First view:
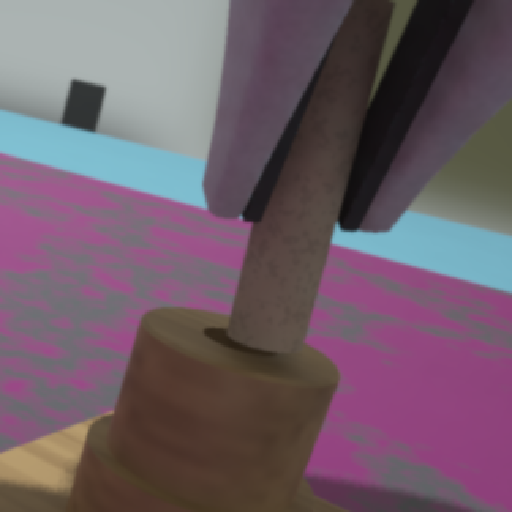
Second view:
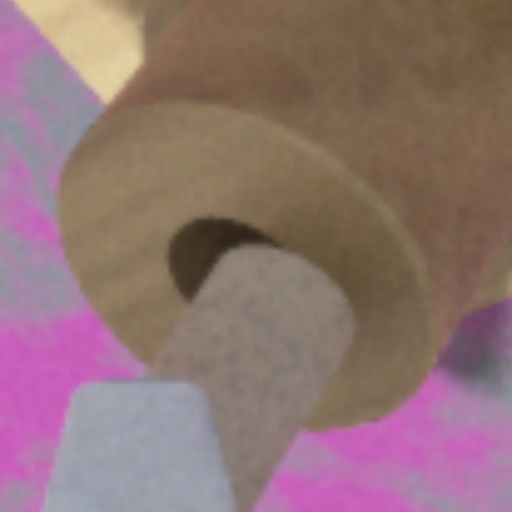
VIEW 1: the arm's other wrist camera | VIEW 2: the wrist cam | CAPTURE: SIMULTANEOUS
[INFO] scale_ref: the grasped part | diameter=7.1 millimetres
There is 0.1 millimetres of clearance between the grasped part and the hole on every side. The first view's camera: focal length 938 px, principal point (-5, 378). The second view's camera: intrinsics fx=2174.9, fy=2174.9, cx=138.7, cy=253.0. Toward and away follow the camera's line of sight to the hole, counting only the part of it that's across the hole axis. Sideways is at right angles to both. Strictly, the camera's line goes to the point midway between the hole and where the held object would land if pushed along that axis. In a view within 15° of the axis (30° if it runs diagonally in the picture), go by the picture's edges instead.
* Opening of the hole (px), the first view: (240, 341)
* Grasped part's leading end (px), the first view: (264, 340)
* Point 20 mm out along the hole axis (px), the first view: (308, 136)
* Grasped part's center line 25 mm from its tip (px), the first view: (333, 64)
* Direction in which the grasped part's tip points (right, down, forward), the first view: [-0.14, 0.93, 0.34]
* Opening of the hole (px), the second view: (238, 280)
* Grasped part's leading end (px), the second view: (284, 303)
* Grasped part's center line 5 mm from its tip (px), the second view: (236, 379)
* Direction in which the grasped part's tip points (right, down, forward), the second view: [0.46, -0.66, 0.58]
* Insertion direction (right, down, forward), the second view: [0.45, -0.62, 0.65]
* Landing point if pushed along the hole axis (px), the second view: (296, 285)
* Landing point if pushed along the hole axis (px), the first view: (259, 353)
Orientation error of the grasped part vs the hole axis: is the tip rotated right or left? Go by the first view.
Right
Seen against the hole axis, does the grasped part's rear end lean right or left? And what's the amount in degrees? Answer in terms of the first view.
Left, 4°
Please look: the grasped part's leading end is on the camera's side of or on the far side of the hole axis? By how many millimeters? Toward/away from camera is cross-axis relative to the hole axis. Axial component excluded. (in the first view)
Camera's side, 2.2 mm
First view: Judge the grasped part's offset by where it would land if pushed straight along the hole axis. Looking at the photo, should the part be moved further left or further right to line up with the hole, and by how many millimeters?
Further left, 2.1 mm
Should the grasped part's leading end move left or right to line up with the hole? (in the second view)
Left
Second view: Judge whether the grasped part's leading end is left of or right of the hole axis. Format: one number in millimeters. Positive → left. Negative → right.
-2.4
